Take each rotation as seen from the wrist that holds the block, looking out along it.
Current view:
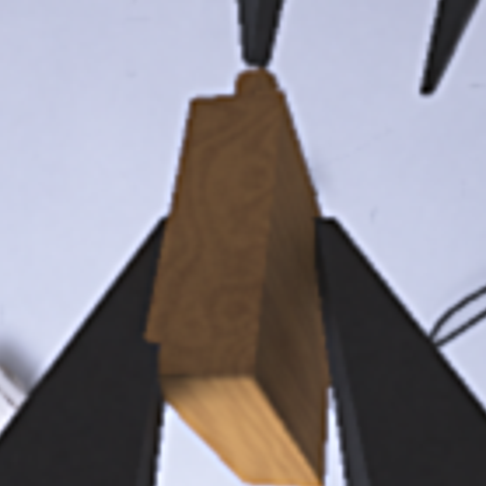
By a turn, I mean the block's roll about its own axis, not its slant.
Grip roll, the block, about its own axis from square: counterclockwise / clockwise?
Counterclockwise
